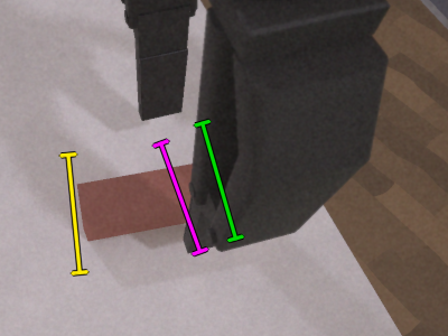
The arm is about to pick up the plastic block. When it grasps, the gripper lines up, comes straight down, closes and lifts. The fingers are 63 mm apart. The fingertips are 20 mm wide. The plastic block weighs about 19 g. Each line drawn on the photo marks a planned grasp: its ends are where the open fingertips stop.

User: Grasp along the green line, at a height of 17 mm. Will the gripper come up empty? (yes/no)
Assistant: yes
